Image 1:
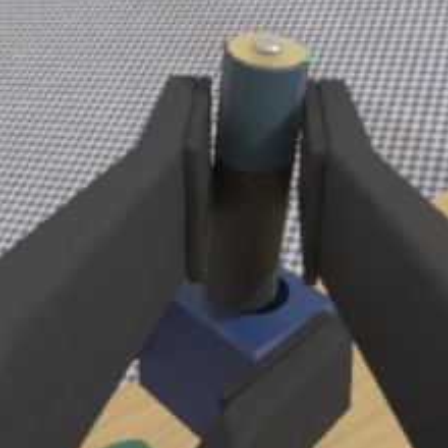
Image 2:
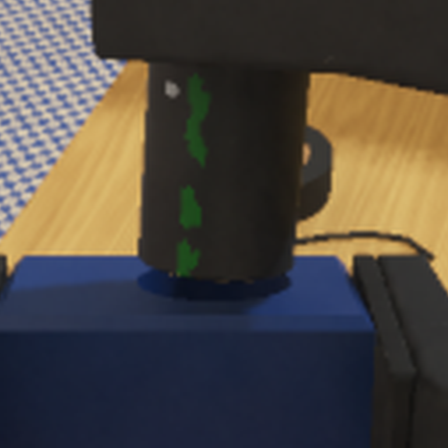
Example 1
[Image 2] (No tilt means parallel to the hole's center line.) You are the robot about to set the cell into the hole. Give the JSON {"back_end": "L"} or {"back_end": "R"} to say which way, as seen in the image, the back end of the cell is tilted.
{"back_end": "R"}

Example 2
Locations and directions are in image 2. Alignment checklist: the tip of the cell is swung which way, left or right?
left

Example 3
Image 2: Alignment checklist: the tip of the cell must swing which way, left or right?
right

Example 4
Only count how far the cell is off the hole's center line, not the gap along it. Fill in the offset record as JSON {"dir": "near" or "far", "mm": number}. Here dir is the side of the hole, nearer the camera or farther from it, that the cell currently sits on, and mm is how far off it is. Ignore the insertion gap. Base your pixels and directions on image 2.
{"dir": "near", "mm": 3.9}

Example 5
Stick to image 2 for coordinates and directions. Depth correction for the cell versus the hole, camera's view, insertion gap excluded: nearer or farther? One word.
farther
